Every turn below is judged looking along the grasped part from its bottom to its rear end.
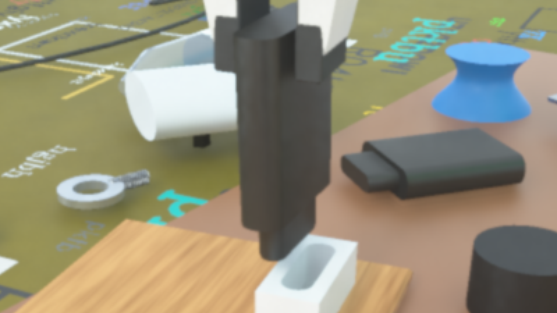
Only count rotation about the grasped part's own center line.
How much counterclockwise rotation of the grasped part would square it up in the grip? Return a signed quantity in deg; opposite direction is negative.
-6
